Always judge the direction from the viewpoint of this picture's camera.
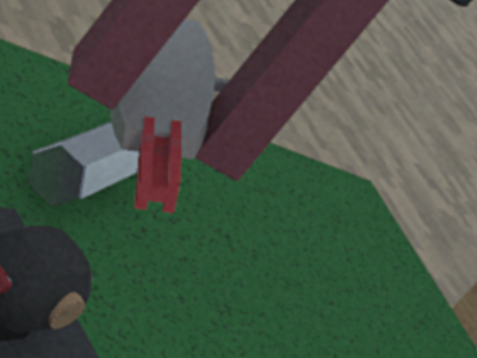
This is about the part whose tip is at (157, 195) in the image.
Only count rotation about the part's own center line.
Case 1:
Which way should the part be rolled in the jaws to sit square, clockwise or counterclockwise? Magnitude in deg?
clockwise, 25 degrees
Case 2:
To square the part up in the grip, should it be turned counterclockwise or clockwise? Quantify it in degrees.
clockwise, 25 degrees
